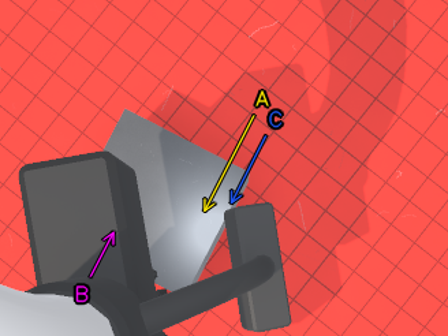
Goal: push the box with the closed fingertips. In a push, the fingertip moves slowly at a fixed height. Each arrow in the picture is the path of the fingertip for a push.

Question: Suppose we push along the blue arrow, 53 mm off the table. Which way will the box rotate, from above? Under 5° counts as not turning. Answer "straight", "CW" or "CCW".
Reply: CW
